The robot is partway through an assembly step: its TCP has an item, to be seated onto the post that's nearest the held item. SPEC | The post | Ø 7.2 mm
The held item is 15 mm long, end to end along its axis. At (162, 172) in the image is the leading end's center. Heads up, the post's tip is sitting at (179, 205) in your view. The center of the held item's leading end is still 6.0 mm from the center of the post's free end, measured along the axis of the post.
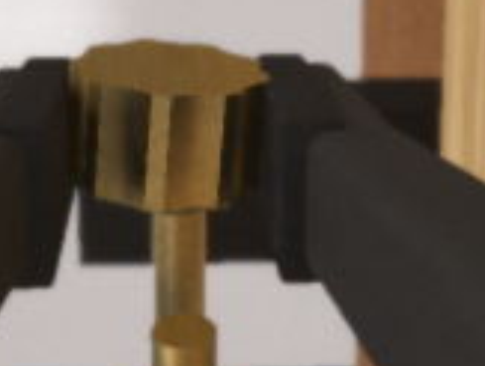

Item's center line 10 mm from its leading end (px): (167, 100)
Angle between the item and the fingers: 87 degrees
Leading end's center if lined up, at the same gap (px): (178, 163)
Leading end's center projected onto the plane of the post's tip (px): (163, 214)

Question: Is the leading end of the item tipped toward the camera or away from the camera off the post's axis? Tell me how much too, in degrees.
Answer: 0 degrees

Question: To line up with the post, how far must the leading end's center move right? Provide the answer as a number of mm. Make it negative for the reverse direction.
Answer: 2.2

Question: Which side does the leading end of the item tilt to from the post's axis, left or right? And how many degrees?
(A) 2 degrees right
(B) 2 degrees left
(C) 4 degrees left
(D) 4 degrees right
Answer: C
